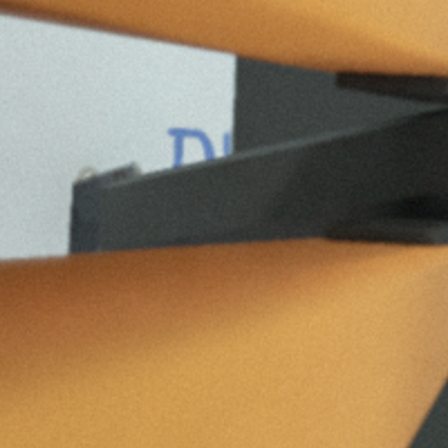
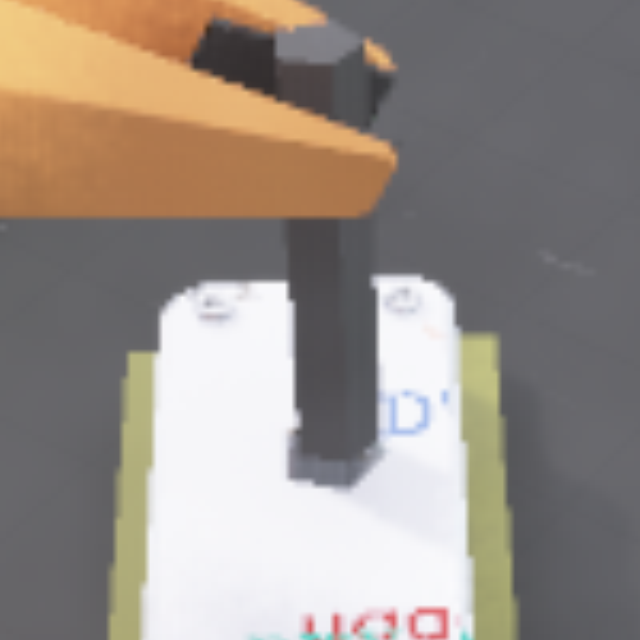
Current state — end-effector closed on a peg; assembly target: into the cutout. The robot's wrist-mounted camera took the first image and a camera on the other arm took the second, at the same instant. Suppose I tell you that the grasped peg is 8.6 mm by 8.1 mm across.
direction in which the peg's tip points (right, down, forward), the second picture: [-0.03, 0.88, 0.48]
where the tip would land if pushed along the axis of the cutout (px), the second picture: (336, 453)
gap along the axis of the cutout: 2 mm
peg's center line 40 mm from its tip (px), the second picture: (318, 85)
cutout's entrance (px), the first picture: (116, 221)
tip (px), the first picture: (136, 220)
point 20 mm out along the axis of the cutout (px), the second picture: (324, 299)
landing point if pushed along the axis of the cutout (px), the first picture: (121, 220)
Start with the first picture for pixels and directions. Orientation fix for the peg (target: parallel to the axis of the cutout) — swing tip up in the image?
yes
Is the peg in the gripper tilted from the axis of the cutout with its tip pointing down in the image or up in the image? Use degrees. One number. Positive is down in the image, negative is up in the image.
7
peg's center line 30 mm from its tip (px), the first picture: (384, 173)
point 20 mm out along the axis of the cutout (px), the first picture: (272, 222)
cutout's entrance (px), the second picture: (331, 453)
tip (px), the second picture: (336, 437)
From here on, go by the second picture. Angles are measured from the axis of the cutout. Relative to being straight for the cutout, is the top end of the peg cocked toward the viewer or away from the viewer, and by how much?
Away from the viewer, 7°
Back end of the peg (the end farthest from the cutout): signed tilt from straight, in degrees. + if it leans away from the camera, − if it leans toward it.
7°
